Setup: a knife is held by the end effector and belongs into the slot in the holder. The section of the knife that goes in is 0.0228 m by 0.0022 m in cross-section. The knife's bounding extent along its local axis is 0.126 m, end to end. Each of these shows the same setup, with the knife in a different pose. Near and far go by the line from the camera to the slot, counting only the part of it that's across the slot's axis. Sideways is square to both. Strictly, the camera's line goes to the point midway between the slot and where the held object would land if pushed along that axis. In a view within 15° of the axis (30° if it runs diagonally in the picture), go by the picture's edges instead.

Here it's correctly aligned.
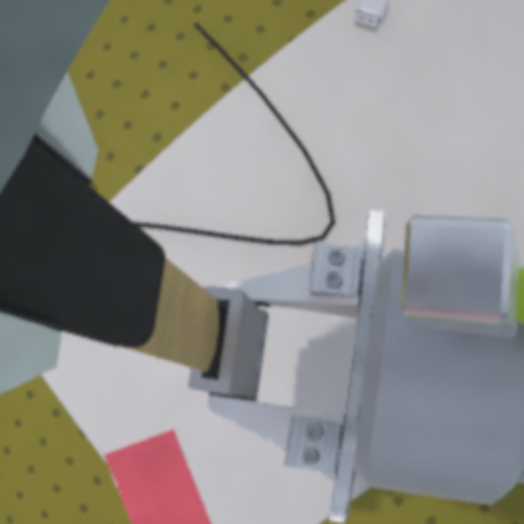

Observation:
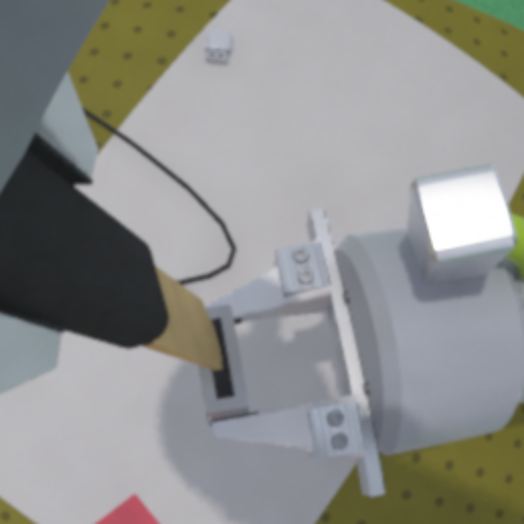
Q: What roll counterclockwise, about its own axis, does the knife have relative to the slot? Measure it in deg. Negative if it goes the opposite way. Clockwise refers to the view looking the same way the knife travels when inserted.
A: 6
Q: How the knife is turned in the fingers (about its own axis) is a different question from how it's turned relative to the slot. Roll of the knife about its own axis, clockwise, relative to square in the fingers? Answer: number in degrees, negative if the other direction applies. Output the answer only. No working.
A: -25
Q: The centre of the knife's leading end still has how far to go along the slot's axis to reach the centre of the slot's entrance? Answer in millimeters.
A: Hard to tell when looking along the axis: probably 0 to 14 mm. A look from the side would settle it.

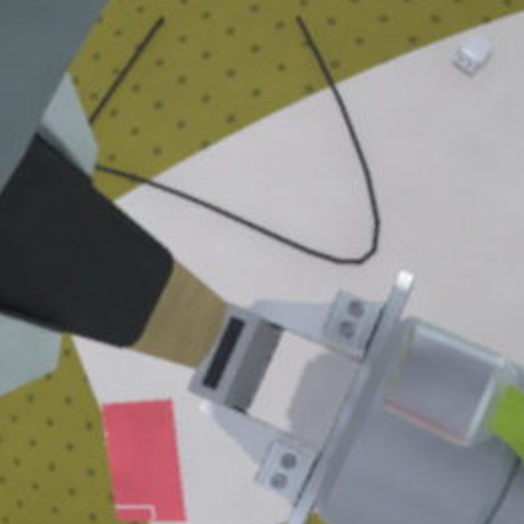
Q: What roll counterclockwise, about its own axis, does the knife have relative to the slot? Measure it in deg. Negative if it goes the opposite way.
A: -2
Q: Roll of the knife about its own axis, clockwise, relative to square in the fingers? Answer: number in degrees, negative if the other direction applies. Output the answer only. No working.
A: 19
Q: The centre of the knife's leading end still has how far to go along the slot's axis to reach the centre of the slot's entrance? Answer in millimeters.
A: Hard to tell from this far: probably 7 to 27 mm. A closer look would settle it.

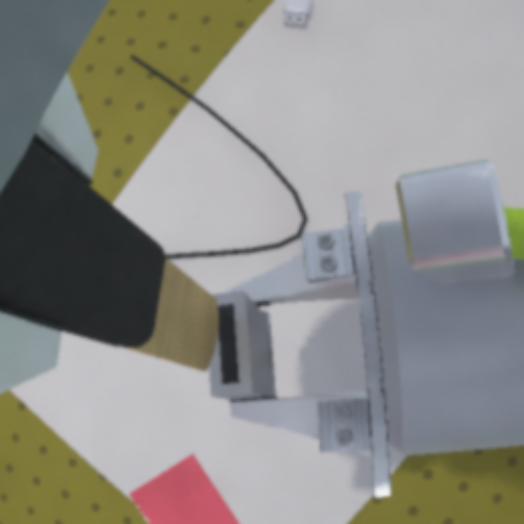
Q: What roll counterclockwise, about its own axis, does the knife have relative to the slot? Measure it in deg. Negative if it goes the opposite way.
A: -12
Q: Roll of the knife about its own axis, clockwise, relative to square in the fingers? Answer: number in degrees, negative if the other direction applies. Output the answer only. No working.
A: 0
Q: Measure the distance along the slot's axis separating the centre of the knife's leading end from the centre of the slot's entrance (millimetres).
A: 3

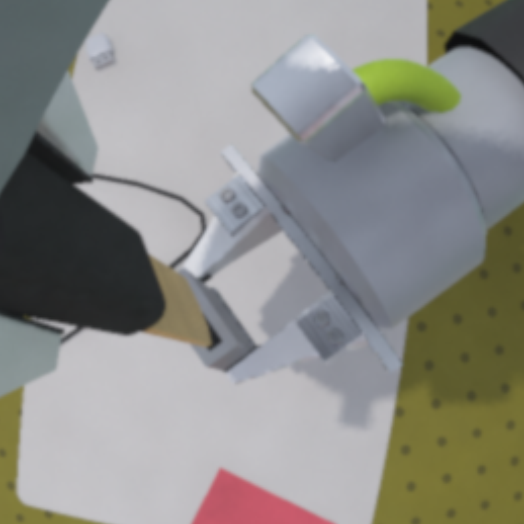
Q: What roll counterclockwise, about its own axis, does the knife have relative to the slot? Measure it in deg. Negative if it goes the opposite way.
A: -14
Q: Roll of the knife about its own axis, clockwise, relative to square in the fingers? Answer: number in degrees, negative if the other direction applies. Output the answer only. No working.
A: -29
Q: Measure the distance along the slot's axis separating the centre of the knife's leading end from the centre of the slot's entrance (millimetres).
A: 10

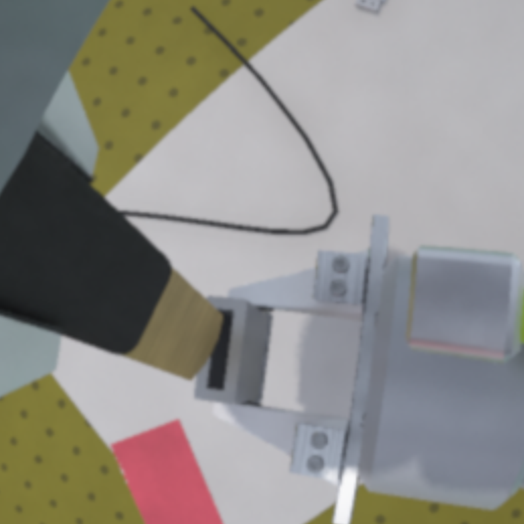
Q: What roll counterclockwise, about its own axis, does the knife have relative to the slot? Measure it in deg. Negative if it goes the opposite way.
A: -18
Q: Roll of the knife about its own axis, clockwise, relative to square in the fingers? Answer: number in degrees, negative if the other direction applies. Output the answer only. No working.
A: 18
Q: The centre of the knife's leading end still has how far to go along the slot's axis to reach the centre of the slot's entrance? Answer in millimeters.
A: Hard to tell from this far: probably 0 to 15 mm. A closer look would settle it.

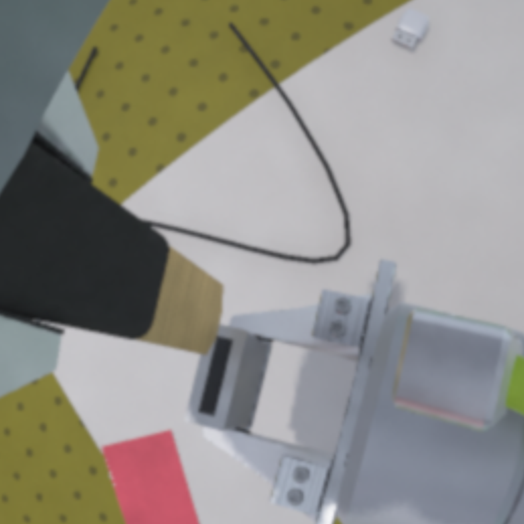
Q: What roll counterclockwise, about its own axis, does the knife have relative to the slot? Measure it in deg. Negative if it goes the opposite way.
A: 0
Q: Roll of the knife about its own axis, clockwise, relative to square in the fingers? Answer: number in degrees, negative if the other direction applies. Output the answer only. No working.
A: 6
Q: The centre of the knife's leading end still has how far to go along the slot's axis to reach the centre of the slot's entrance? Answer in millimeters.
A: Hard to tell from this far: probably 0 to 19 mm. A closer look would settle it.

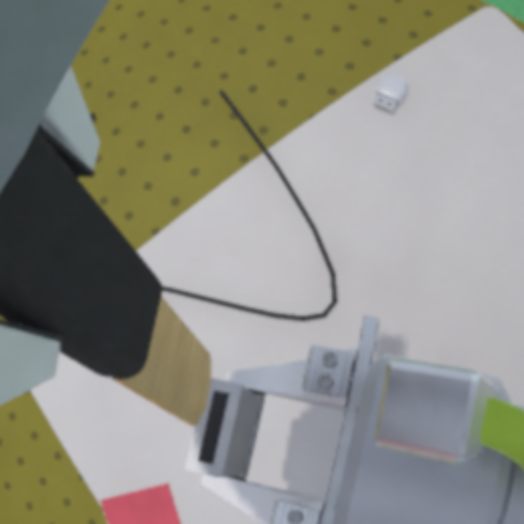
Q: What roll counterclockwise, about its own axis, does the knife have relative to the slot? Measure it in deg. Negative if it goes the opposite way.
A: 4
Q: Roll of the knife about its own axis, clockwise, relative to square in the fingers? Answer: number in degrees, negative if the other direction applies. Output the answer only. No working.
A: 0
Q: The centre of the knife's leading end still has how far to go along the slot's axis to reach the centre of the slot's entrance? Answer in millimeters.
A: Hard to tell from this far: probably 16 to 37 mm. A closer look would settle it.
